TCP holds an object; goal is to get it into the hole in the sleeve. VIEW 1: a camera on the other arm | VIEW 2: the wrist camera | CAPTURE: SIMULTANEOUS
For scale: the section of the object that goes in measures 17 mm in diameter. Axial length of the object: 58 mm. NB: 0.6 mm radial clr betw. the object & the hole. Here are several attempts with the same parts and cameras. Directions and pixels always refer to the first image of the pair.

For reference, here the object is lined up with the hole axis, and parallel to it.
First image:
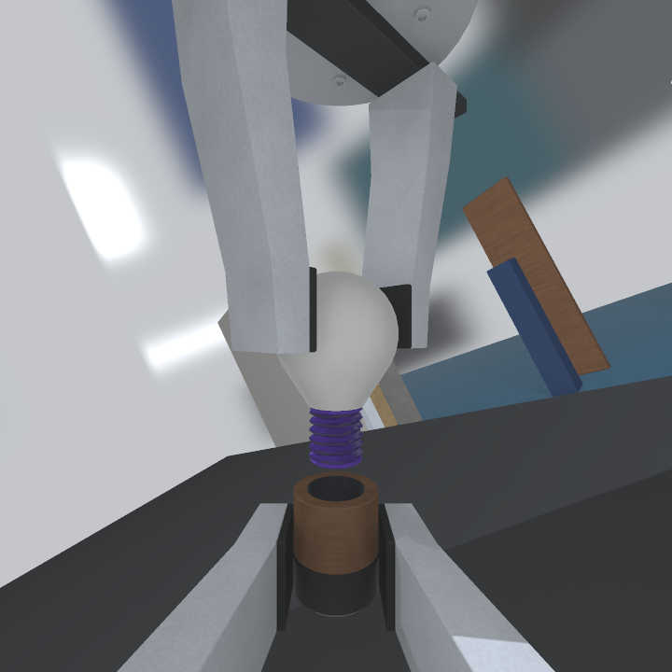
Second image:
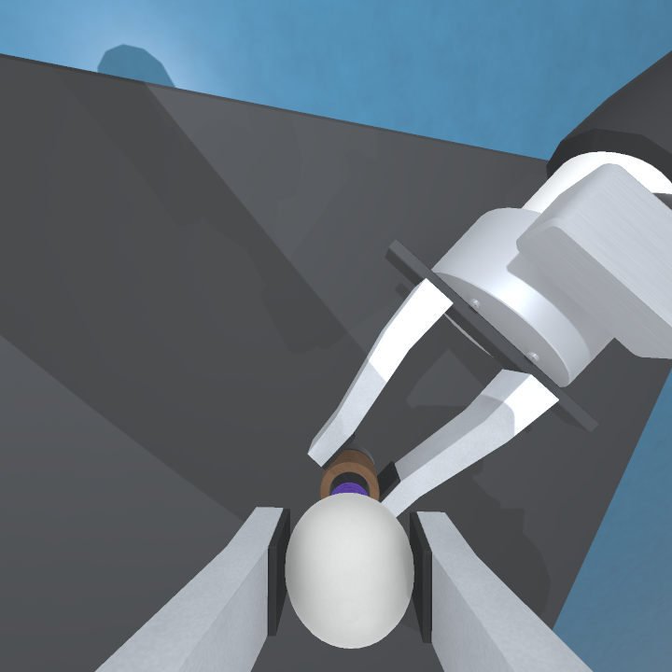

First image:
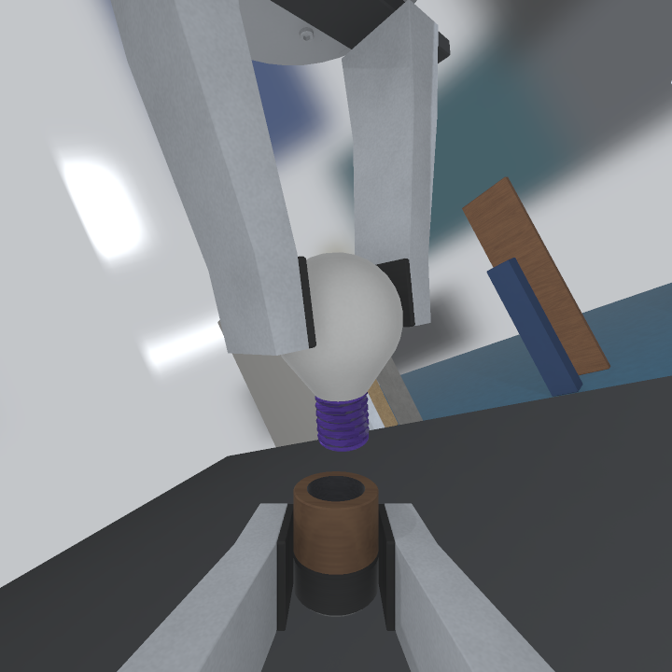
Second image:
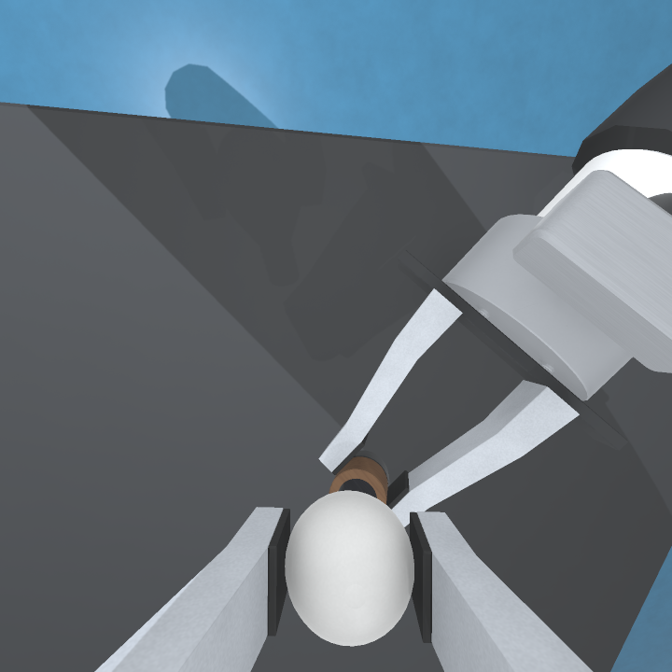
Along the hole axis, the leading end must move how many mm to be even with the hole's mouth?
14 mm

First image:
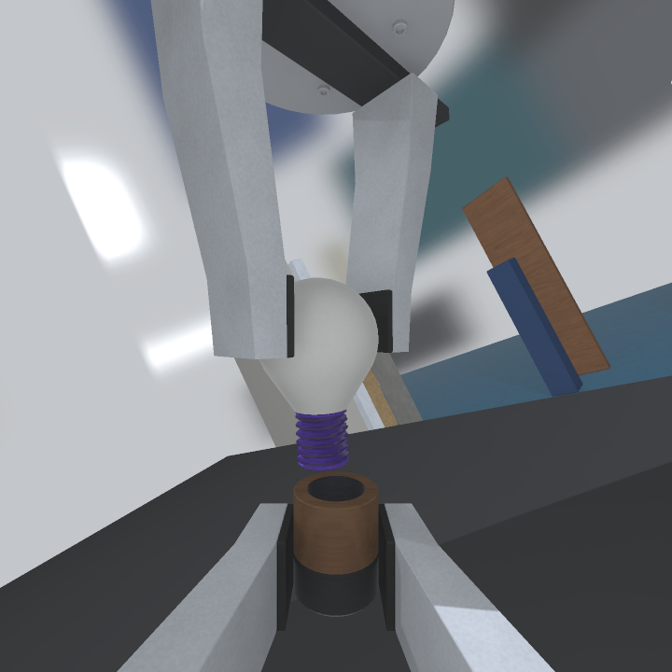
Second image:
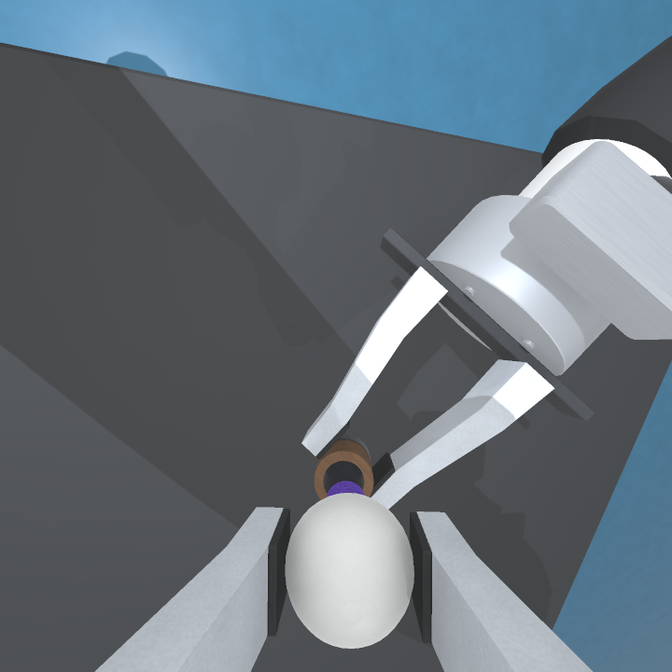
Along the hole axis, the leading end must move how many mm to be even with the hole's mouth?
7 mm

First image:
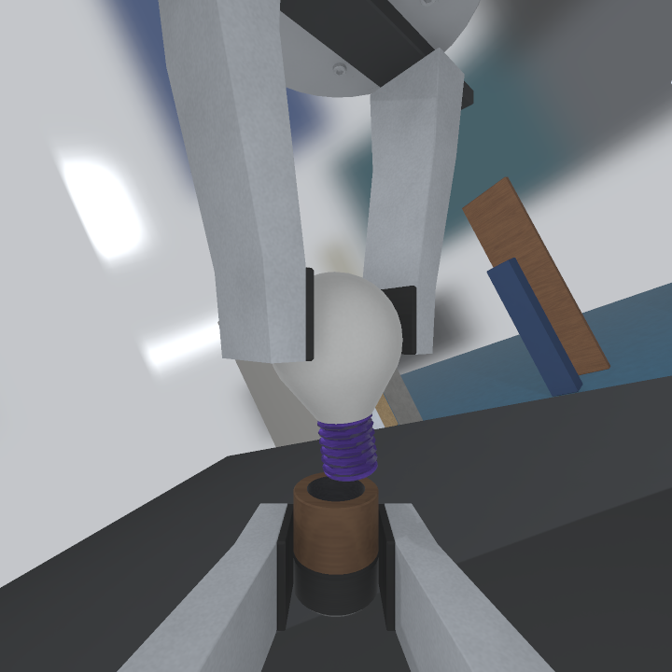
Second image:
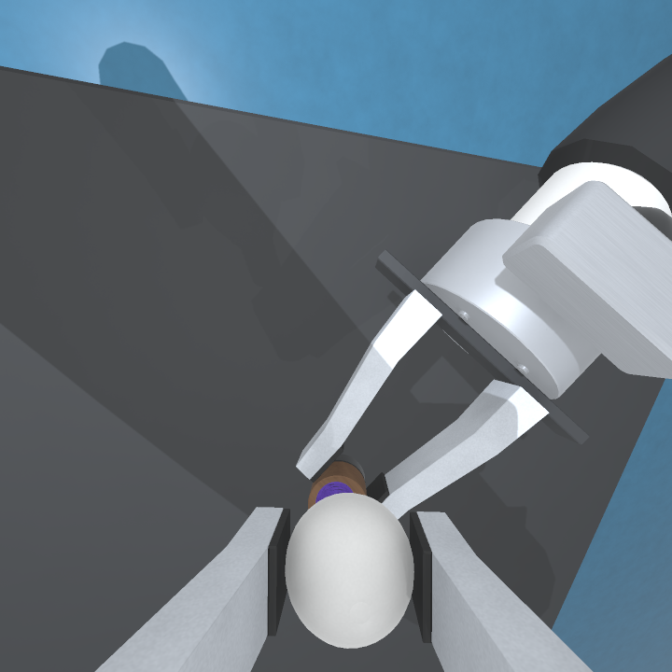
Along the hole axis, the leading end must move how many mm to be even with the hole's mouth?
8 mm
